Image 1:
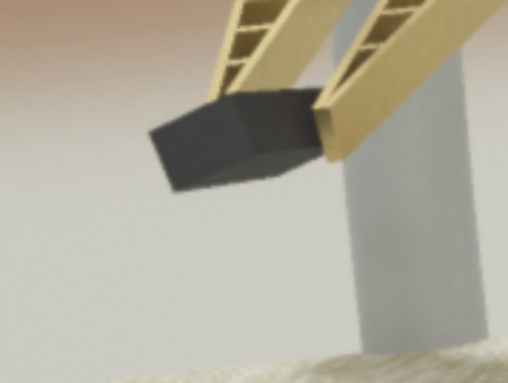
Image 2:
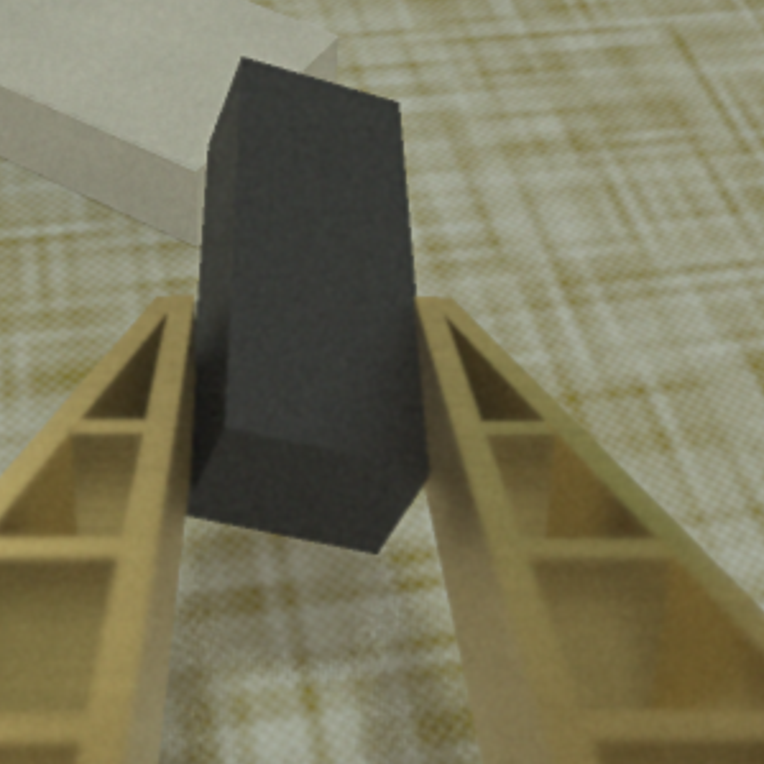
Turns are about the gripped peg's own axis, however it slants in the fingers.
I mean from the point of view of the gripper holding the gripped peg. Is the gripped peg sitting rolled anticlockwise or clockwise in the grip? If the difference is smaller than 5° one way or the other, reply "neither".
Clockwise
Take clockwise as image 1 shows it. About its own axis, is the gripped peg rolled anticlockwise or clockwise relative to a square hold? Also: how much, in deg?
Anticlockwise, 18°
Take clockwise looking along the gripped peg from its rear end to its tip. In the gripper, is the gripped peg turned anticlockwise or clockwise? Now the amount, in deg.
Clockwise, 18°
